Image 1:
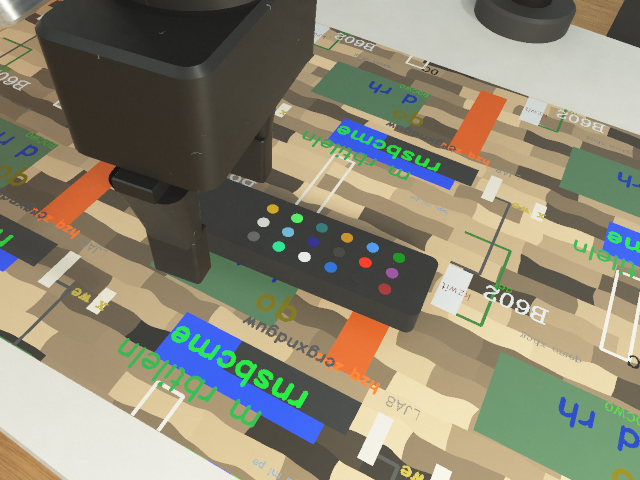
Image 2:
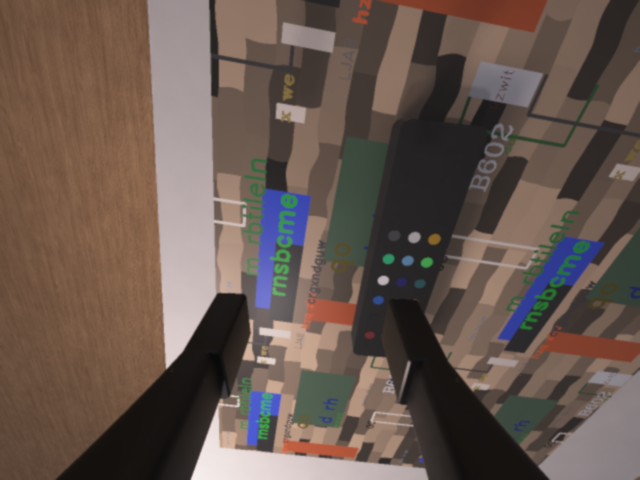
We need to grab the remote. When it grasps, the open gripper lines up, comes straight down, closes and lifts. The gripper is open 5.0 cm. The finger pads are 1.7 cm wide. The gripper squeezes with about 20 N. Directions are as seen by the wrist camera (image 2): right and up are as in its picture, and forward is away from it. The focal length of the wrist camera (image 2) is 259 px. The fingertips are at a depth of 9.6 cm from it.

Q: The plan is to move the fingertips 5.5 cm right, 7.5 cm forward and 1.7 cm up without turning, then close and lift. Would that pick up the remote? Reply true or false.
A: true

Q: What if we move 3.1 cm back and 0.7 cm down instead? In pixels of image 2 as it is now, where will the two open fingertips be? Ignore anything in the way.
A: [215, 379] and [414, 385]

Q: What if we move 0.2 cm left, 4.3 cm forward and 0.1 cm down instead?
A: [266, 294] and [360, 297]
